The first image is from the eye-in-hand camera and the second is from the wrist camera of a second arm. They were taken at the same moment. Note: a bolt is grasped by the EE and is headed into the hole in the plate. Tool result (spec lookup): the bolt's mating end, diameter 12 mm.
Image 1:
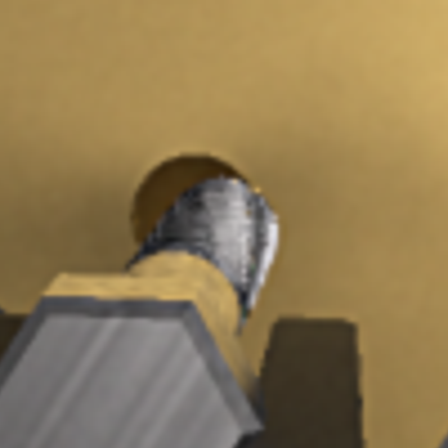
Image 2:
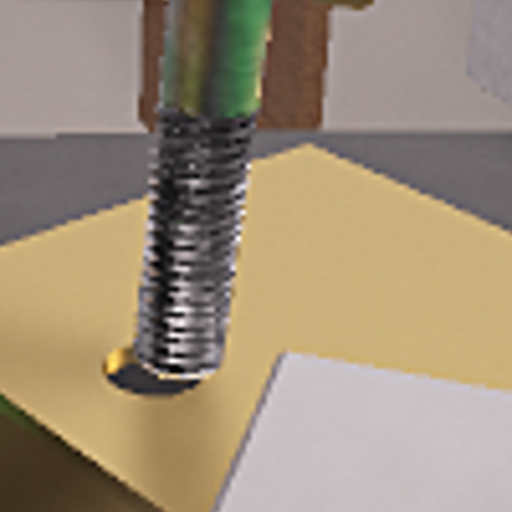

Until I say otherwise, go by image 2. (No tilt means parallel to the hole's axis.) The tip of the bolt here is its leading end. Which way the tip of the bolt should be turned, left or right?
It should be turned to the right.

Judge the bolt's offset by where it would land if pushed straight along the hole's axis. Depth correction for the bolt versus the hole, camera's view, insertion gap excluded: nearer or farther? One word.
farther

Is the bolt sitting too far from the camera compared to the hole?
No

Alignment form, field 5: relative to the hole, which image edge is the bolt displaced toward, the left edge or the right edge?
Right edge

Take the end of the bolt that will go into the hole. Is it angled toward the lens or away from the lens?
Away from the lens

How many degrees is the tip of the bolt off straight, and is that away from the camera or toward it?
3°, away from the camera

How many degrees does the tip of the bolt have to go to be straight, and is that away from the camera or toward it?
3°, toward the camera
